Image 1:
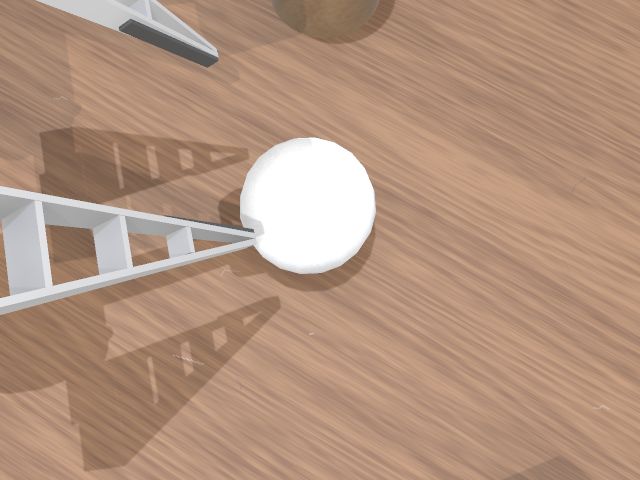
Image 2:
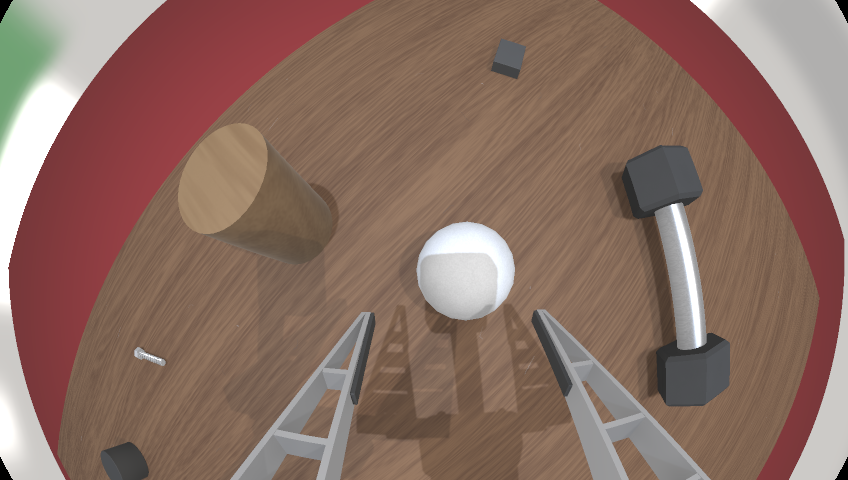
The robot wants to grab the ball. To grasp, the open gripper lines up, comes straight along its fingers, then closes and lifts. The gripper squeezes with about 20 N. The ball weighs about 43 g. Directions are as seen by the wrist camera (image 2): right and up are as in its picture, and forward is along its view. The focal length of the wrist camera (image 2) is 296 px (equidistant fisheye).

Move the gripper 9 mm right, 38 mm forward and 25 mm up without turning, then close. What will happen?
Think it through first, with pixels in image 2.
Open fingertips: [406, 246] and [524, 245]
Their height above the table: 42 mm
Way in: clear.
The fingers overlap it by 13 mm from their tips.
They meet a corner or a slope.
That's too steep for friction to hold.
Answer: It slips out of the fingers as they lift.

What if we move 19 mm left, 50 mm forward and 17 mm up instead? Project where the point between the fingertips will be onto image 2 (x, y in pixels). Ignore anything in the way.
[409, 261]

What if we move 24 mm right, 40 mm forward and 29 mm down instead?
[493, 350]

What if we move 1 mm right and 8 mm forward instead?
[455, 313]

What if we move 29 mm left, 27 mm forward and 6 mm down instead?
[385, 315]

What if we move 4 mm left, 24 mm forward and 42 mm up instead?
[440, 207]

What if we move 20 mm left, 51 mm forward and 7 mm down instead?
[408, 306]

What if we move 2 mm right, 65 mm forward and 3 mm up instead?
[447, 284]

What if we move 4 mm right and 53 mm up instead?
[467, 170]
